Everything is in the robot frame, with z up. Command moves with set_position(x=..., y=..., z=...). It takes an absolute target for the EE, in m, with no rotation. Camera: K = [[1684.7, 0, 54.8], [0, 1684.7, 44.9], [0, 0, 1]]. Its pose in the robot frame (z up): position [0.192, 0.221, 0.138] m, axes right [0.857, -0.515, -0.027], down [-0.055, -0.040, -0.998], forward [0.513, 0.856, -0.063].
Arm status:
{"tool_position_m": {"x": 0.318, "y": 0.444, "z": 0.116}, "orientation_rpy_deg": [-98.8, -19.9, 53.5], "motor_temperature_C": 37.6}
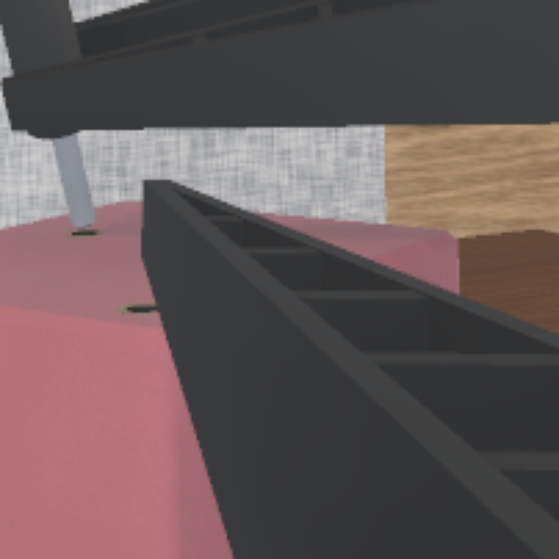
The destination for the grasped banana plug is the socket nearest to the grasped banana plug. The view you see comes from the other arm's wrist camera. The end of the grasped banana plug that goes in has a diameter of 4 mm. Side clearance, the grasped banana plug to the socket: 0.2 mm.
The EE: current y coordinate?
0.444
